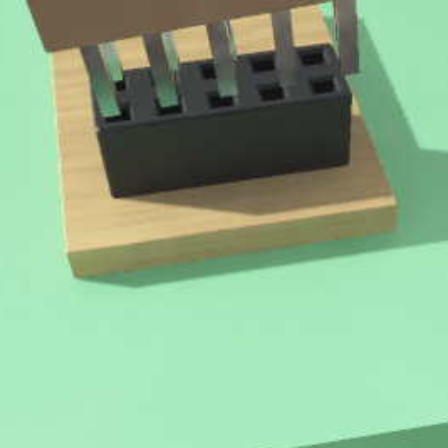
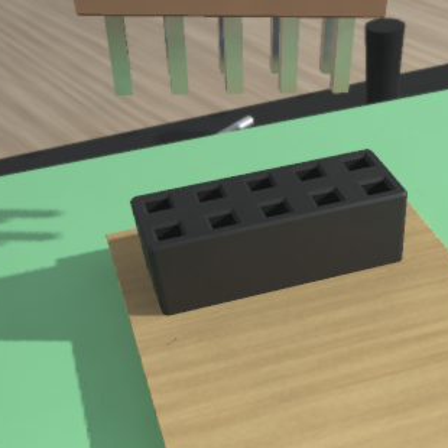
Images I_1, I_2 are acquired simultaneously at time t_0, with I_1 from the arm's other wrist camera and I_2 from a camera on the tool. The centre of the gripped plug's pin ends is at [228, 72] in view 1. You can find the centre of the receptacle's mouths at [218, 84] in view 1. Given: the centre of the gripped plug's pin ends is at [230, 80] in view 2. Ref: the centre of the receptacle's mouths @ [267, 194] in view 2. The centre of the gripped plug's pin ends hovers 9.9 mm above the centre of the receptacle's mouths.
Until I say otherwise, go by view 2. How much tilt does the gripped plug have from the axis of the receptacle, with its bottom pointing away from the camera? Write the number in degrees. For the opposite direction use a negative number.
-1

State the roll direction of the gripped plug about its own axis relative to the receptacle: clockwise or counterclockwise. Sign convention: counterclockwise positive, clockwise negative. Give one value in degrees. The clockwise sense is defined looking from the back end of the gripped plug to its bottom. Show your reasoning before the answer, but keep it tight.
Across its bottom, its midline runs from [115, 81] to [340, 79]
Matched to the receptacle, that would run from [116, 87] to [336, 74]
So it's rolled about 7° clockwise
So: -7

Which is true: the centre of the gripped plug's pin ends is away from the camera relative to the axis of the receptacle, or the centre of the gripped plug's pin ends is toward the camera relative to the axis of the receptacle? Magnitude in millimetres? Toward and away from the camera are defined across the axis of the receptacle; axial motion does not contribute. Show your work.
View 2: bottom at [230, 80], receptacle at [267, 194]
View 1: bottom at [228, 72], receptacle at [218, 84]
Let g be the gap along the axis, d the offset away from view 2's camera, and s the offset to the right in view 2
s ≈ -3.7 mm
In view 2 it looks 15.9 mm out along the axis: 0.89 g + 0.45 d + 0.01 s = 15.9
In view 1 it looks 1.1 mm out along the axis: 0.88 g - 0.47 d + 0.06 s = 1.1
Solving: g = 9.9 mm, d = 15.8 mm
So: away, 15.8 mm

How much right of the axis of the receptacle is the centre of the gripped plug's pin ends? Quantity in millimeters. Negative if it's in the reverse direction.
-3.7

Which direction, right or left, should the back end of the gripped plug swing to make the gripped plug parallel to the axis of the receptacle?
left

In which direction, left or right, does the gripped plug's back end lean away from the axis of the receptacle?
right

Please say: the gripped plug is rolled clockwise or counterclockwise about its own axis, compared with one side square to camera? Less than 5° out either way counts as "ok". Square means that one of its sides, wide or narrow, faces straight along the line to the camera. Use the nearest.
counterclockwise
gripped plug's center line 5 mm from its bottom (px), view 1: [220, 32]
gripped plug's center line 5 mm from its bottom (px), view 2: [229, 41]
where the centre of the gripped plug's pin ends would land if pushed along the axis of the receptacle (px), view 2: [238, 148]
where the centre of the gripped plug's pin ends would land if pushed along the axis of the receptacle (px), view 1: [234, 145]
